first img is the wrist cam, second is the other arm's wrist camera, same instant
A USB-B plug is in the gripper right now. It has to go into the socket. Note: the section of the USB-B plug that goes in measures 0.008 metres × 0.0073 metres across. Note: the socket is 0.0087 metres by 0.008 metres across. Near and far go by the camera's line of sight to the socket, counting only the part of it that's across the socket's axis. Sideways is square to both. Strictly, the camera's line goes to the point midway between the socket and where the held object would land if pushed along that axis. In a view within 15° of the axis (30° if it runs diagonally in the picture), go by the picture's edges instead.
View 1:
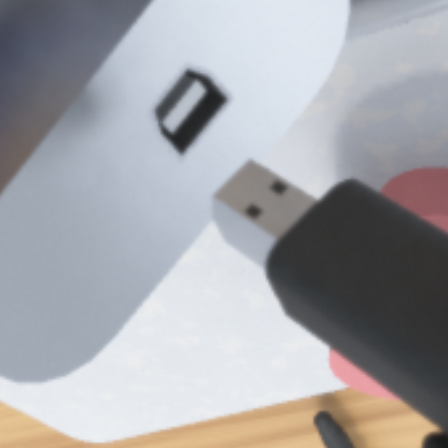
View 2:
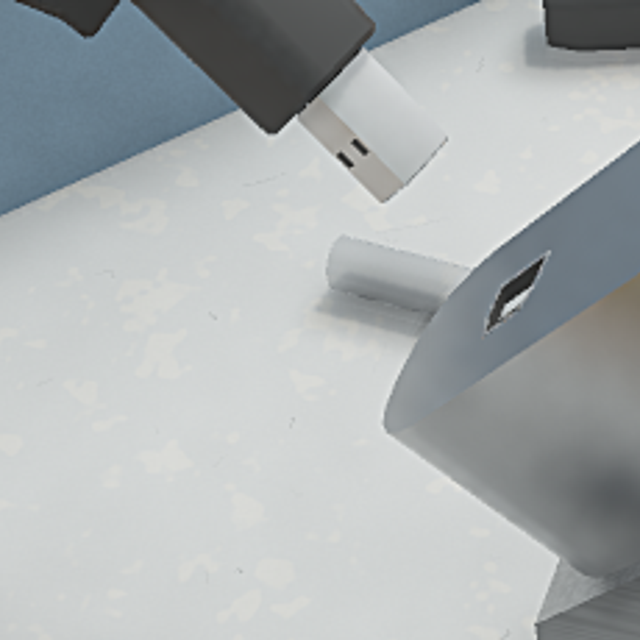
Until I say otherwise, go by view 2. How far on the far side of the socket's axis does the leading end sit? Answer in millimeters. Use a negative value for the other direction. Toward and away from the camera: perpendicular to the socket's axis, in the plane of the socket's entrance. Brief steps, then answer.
View 2: leading end at (413, 173), socket at (512, 296)
View 1: leading end at (239, 196), socket at (187, 108)
Let g be the gap along the axis, d the offset away from view 2's camera, and s the offset downward in view 2
s ≈ -3.4 mm
In view 2 it looks 15.5 mm out along the axis: 0.97 g + 0.26 d = 15.5
In view 1 it looks 5.4 mm across the axis (down is positive): -0.53 d - 0.84 s = 5.4
Solving: g = 17.3 mm, d = -4.8 mm
Answer: -4.8
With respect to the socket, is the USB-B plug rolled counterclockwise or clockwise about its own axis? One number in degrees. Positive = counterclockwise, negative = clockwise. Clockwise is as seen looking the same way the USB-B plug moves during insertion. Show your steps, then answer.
Across its leading end, its midline runs from (394, 195) to (432, 151)
Matched to the socket, that would run from (397, 193) to (429, 154)
So it's rolled about 9° clockwise
Answer: -9
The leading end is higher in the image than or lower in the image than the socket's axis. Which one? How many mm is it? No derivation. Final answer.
3.4 mm higher
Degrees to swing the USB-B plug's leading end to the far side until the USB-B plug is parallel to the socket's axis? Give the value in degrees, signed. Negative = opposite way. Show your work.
If it were straight, the USB-B plug would be seen about 80° from end-on
It's seen about 85° from end-on
Its rear end leans 85 - 80 = 5° to the far side, so its leading end points to the near side
Answer: +5
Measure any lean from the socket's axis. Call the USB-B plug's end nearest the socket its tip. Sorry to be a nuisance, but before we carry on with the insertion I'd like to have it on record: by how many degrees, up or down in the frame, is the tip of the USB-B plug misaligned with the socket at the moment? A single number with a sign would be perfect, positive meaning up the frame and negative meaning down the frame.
-6°
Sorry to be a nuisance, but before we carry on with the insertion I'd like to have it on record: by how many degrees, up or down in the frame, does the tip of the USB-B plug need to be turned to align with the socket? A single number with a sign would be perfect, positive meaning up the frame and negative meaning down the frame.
+6°
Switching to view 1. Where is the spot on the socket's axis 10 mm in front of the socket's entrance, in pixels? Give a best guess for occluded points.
(238, 135)
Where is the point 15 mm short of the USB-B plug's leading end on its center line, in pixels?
(338, 262)
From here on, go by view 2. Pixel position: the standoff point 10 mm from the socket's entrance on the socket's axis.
(442, 238)
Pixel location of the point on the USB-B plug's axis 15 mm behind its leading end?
(302, 60)
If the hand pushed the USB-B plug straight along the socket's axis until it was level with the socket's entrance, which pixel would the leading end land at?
(540, 279)
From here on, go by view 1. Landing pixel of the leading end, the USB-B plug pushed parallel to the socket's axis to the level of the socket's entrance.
(153, 144)
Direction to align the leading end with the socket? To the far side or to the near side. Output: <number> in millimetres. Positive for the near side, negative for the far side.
-2.1
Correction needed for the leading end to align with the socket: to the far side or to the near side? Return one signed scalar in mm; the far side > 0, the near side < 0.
+2.1
